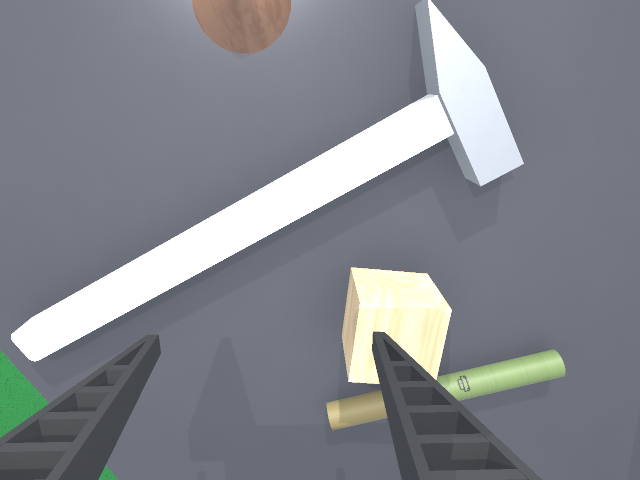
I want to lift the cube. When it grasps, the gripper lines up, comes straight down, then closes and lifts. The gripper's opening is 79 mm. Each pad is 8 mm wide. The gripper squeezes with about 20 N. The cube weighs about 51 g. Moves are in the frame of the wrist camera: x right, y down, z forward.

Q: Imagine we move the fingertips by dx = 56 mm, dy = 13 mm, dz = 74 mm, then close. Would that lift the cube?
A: Yes
